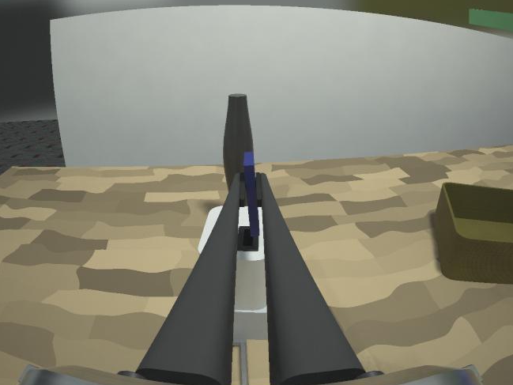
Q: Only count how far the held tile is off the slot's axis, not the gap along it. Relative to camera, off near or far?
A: Near

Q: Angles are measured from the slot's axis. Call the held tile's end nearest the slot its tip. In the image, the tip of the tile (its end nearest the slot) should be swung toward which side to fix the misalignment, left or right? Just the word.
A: left

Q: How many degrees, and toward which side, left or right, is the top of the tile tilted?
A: 5 degrees, left

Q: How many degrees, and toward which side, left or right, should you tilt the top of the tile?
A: 5 degrees, right

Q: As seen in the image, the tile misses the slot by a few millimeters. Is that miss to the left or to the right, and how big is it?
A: To the right, 4 mm

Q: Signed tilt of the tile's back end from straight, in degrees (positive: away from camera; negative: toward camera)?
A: -3°

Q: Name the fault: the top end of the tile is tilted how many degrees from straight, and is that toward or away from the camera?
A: 3 degrees toward the camera

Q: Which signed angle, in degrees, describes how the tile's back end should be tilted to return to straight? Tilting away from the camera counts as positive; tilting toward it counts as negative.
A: +3°
